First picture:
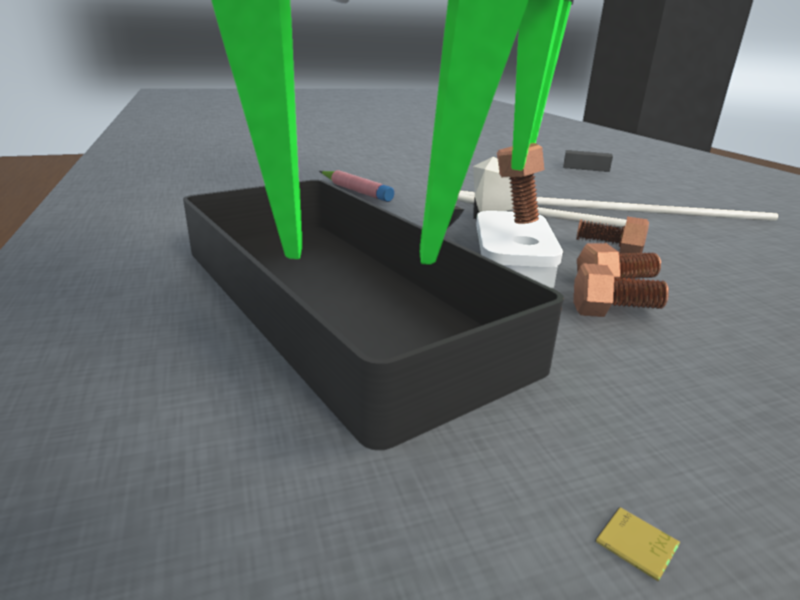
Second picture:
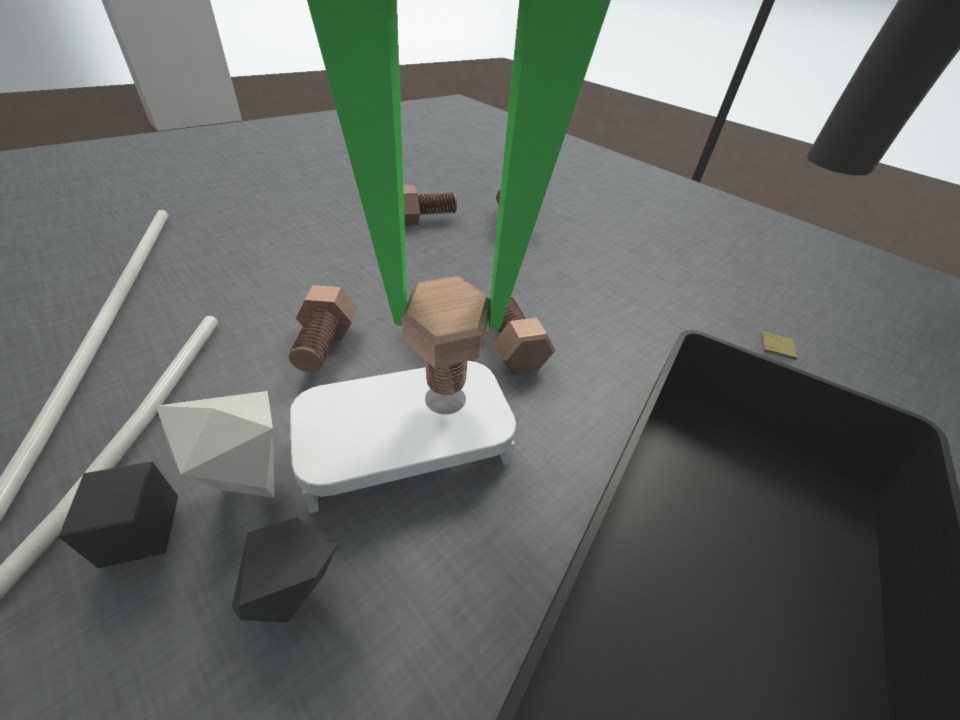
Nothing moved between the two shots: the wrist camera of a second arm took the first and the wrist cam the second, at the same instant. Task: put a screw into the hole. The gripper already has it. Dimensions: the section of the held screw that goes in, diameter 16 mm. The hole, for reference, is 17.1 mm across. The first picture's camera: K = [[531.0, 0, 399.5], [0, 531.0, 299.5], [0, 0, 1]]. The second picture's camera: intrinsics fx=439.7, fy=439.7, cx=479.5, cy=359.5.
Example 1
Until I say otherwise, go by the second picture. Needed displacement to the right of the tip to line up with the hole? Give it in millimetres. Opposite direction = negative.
0.0

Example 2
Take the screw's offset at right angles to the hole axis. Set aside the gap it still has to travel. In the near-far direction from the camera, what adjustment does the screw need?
Move it farther from the camera.

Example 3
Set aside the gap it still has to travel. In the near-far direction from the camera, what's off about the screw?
It's too near the camera.

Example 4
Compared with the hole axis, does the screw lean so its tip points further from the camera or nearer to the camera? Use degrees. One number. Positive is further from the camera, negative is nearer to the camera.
+14

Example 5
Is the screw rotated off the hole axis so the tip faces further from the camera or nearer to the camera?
Further
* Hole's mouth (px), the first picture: (525, 240)
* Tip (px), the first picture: (526, 221)
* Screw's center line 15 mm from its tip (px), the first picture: (524, 197)
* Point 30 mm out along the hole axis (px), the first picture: (532, 193)
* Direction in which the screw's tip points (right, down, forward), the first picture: [0.19, 0.92, 0.35]
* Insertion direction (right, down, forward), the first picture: [-0.03, 0.89, 0.45]
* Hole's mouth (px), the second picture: (445, 398)
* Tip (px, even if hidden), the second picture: (446, 378)
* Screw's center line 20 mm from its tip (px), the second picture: (446, 350)
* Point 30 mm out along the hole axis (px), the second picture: (447, 343)
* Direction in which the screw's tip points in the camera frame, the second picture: [-0.07, 0.54, 0.84]
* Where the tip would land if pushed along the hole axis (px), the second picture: (445, 400)
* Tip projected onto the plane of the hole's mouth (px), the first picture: (523, 240)
